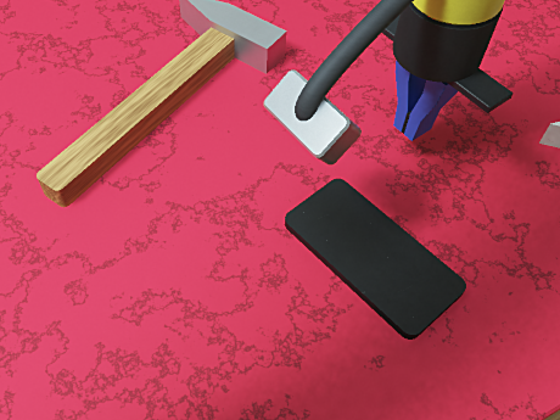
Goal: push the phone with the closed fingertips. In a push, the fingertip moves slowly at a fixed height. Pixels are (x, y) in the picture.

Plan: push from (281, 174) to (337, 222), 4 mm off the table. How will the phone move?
It slides along with almost no turn.
